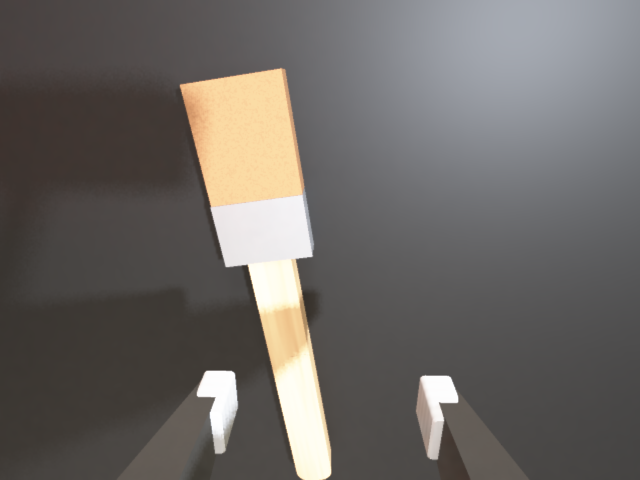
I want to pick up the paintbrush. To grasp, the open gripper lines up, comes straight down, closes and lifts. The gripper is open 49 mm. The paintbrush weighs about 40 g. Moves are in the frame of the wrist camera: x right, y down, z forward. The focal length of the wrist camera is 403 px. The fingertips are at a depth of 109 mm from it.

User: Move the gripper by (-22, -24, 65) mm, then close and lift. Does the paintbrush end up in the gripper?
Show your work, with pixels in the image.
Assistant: Open fingertips: (217, 279) and (330, 280)
Their height above the table: 8 mm
Way in: clear.
The fingers overlap it by 4 mm from their tips.
Width at the pads: 19 mm
Once gripped, the pads press on it about 5° from head-on.
Weight: about 40 g
Center of mass: (276, 280), 1 mm horizontally from the middle of where it's gripped
The pads can hold that.
Answer: Yes.

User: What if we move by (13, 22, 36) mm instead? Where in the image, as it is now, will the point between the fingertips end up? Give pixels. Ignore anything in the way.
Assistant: (360, 415)

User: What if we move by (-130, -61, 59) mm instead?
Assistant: (12, 192)
